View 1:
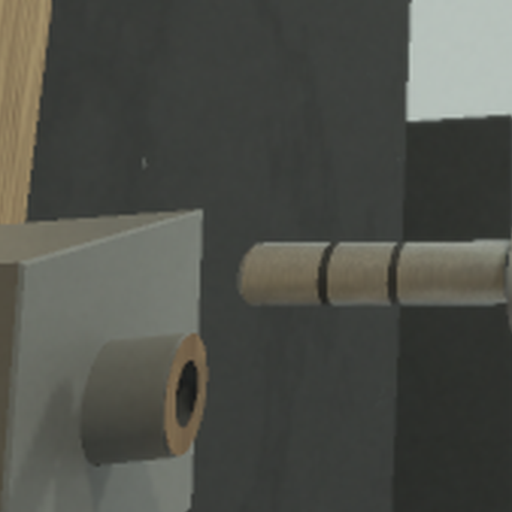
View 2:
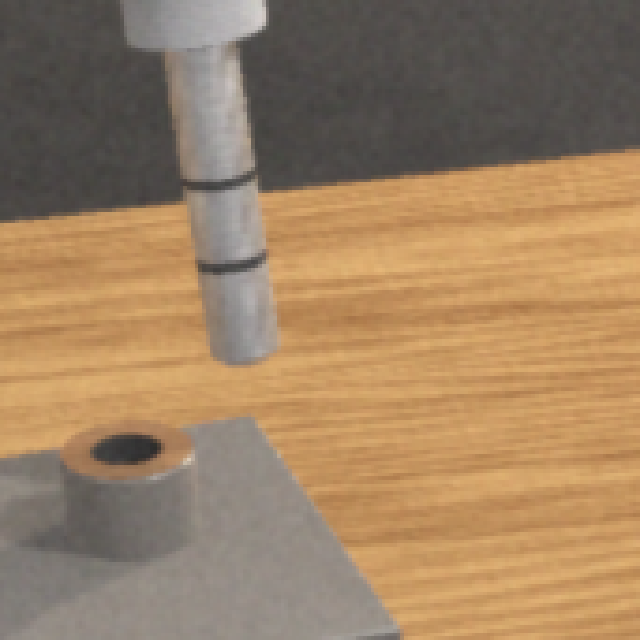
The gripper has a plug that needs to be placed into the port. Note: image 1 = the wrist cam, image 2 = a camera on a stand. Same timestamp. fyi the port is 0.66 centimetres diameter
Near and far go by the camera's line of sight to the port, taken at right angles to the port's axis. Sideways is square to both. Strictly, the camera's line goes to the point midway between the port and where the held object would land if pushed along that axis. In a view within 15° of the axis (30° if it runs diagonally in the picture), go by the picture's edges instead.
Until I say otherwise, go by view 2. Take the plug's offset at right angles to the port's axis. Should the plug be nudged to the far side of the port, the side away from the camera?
No
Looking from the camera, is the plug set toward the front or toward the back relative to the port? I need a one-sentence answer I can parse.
It is set toward the back.
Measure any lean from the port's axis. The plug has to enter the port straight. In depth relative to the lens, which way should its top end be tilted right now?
Toward the lens
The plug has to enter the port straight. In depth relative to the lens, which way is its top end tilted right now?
Away from the lens
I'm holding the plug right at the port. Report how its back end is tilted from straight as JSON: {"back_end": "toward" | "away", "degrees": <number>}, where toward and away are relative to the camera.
{"back_end": "away", "degrees": 6}
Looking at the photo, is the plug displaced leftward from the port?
No
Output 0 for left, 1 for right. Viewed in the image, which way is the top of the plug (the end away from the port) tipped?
0
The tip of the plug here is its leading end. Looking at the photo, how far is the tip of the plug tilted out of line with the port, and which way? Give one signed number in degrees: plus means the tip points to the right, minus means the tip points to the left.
5°
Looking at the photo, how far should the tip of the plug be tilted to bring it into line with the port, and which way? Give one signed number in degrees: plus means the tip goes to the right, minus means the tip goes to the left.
-5°
